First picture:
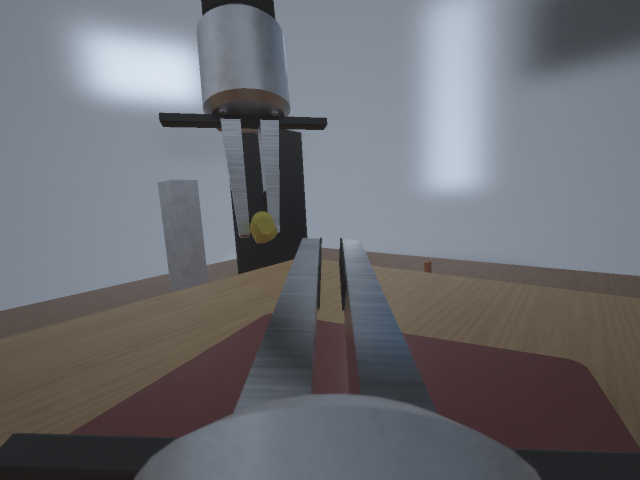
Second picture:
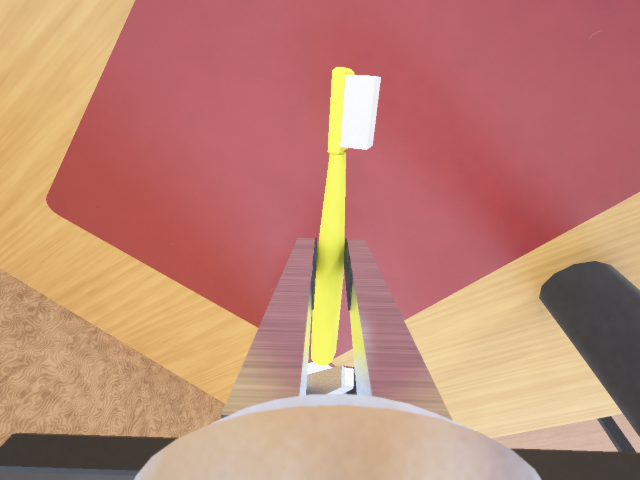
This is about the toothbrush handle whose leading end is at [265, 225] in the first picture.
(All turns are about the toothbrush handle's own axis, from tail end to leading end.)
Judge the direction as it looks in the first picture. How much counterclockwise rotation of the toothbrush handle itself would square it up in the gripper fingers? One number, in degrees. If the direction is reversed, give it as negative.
-19.2

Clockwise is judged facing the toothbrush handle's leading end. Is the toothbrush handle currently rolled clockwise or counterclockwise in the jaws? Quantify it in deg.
19.2° counterclockwise

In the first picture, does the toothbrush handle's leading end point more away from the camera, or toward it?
toward
